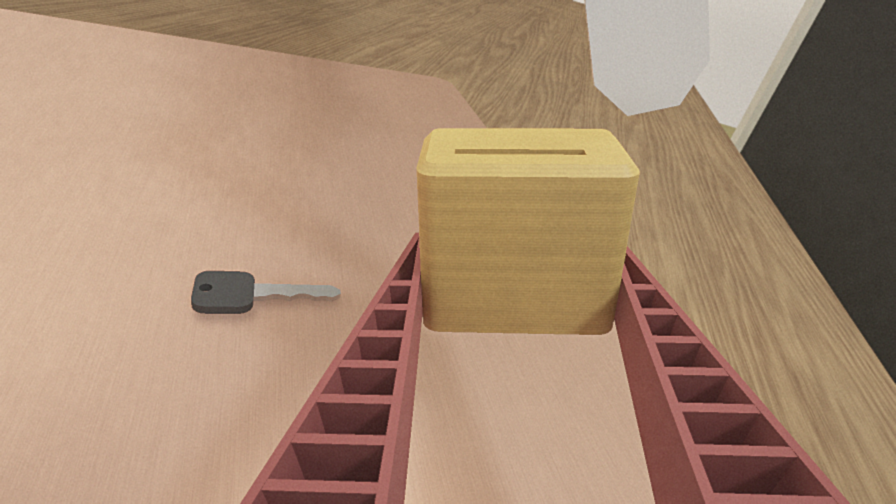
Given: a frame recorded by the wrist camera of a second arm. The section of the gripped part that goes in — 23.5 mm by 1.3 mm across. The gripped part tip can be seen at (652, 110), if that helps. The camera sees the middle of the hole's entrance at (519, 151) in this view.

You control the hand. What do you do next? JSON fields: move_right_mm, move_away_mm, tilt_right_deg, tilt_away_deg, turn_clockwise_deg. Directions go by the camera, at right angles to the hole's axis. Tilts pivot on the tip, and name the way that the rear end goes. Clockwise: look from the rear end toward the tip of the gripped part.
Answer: {"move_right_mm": -25.4, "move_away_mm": -23.1, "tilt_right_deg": 13, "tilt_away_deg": -1, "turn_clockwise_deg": 0}

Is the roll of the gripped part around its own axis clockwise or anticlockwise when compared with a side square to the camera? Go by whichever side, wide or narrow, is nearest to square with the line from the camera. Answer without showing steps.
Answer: Anticlockwise

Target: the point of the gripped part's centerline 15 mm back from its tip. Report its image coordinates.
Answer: (648, 37)

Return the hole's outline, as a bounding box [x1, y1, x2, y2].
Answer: [454, 148, 586, 154]

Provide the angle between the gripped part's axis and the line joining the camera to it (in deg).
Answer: 75.6°

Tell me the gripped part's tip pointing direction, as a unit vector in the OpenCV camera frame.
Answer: [0.22, 0.88, 0.41]

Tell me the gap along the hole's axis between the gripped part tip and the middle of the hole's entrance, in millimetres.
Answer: 3.6 mm

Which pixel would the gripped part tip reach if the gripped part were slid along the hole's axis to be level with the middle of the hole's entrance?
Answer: (650, 126)

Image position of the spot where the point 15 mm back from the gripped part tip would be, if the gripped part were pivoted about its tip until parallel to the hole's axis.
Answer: (665, 36)
